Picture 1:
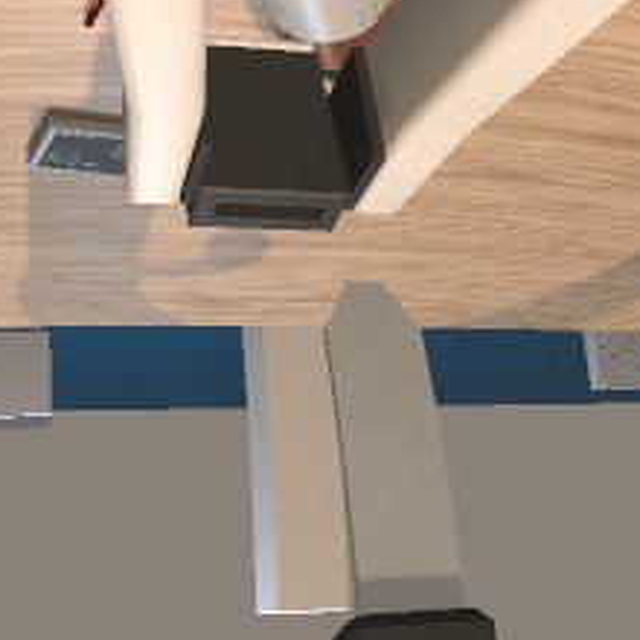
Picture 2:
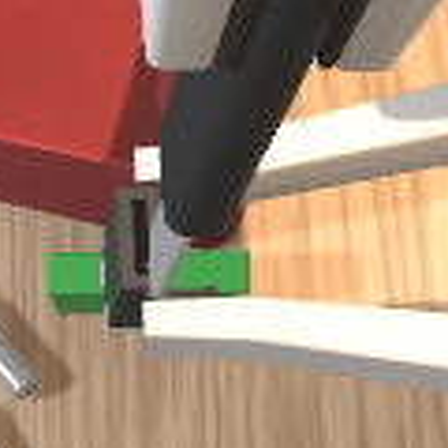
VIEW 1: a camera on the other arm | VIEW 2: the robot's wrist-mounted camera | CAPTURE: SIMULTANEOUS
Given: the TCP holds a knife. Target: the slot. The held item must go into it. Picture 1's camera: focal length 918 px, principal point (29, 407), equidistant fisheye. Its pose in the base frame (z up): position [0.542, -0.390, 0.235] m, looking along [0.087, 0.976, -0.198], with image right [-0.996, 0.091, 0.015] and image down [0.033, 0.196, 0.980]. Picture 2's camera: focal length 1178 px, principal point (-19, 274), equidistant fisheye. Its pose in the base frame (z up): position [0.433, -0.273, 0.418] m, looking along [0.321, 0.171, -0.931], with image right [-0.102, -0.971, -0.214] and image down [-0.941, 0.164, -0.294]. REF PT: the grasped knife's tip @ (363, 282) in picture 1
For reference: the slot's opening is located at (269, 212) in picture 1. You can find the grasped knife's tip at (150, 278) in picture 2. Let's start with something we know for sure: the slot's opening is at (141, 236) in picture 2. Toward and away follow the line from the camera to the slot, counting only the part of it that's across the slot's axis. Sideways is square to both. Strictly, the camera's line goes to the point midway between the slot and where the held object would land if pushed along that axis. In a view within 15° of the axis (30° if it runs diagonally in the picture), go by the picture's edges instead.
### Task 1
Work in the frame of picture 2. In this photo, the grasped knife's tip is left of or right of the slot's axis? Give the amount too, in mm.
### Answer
Right, 4.9 mm
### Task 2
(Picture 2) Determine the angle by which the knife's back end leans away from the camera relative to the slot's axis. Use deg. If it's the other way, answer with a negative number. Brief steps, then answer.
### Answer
Tip at (150, 278)
50 mm back along its center line: (192, 177)
If it were straight, that would be at (192, 177)
The difference has a component of 0.0 px away from the camera
At about 5.65 px/mm, that's 0.0 / 5.65 = 0.0 mm
Its back end leans asin(0.0 / 50) = 0° that way
Answer: 0
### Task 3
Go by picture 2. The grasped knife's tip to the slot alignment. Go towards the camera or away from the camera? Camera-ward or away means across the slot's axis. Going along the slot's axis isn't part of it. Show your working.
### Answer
Picture 2: tip at (150, 278), slot at (141, 236)
Picture 1: tip at (363, 282), slot at (269, 212)
Let g be the gap along the axis, d the offset away from picture 2's camera, and s the offset to the right in picture 2
s ≈ 4.9 mm
In picture 2 it looks -7.0 mm out along the axis: 0.38 g + 0.93 d - 0.02 s = -7.0
In picture 1 it looks 11.9 mm out along the axis: 0.82 g - 0.38 d - 0.43 s = 11.9
Solving: g = 11.5 mm, d = -12.1 mm
Answer: Away
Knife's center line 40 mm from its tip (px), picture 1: (405, 551)
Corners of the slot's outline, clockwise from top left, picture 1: (216, 203), (324, 208), (319, 221), (212, 216)
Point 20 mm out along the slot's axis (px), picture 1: (286, 330)
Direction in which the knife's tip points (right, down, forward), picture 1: [0.01, -0.91, 0.40]
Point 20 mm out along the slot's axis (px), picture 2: (154, 200)
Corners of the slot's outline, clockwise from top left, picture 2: (131, 200), (146, 200), (151, 274), (135, 274)
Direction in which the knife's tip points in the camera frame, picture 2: [0.00, 0.32, 0.95]
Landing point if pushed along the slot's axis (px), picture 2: (143, 296)
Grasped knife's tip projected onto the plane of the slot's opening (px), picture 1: (350, 217)
